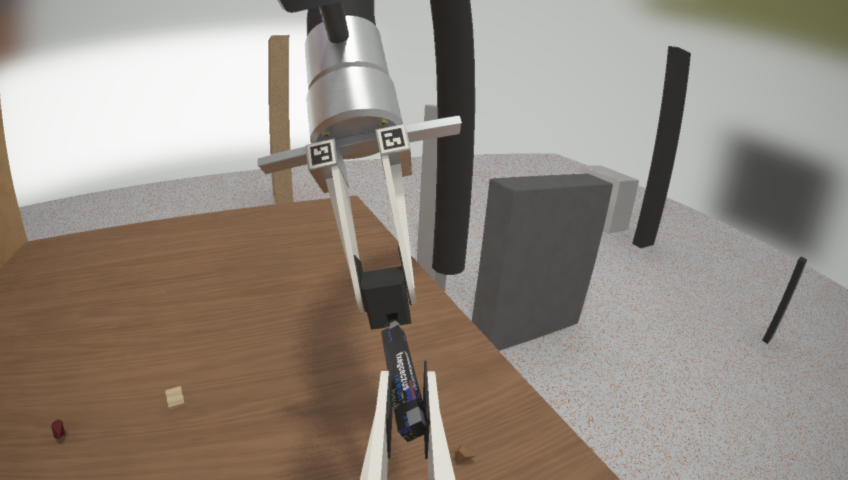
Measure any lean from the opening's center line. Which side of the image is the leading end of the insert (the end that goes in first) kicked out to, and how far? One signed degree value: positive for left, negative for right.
4°
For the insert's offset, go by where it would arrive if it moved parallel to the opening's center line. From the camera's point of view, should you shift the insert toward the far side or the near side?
The far side
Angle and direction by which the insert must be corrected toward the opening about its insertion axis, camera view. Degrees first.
20° clockwise
